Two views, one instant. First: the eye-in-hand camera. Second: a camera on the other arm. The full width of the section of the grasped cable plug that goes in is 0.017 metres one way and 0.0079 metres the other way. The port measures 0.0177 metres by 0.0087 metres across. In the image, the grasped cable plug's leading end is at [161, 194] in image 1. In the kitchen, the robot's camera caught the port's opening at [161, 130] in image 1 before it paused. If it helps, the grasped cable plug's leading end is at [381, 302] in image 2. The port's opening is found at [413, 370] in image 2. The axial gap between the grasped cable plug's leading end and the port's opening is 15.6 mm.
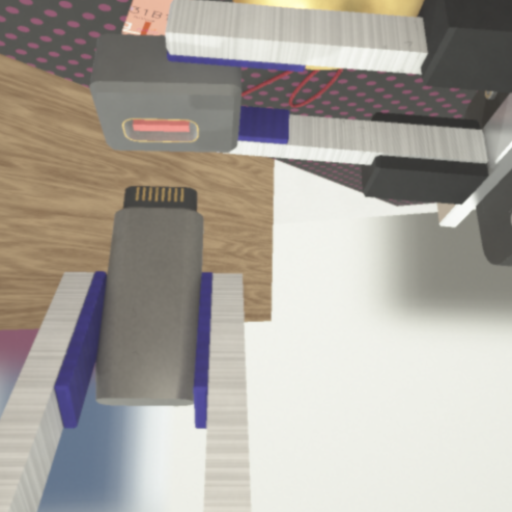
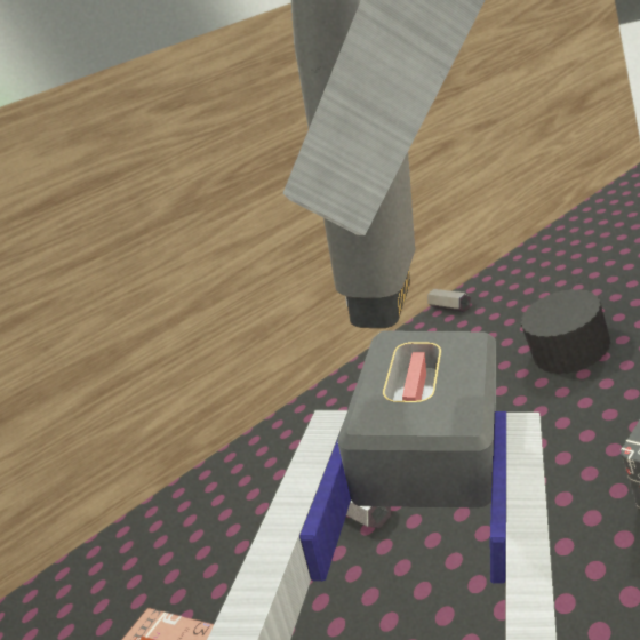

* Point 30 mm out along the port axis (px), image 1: [151, 243]
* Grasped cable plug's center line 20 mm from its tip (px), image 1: [155, 273]
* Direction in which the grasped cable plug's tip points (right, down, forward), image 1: [0.00, -0.88, 0.48]
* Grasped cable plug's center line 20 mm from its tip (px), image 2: [368, 189]
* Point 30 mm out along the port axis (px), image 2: [397, 222]
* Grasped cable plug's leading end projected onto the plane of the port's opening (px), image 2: [391, 372]
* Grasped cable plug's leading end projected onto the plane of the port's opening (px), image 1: [165, 140]
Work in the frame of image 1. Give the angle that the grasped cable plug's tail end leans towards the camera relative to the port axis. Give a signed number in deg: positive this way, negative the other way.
+0.9
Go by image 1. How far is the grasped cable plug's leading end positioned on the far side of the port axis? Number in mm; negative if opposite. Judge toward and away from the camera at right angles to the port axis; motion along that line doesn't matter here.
+3.8
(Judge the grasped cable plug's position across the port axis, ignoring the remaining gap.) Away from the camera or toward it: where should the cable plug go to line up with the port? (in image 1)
Toward it
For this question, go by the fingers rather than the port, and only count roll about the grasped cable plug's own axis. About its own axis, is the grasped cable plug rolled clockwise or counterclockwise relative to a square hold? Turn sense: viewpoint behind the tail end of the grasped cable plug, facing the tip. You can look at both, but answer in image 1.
Clockwise
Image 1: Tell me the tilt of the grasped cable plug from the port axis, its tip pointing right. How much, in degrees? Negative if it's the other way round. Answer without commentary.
+0.2
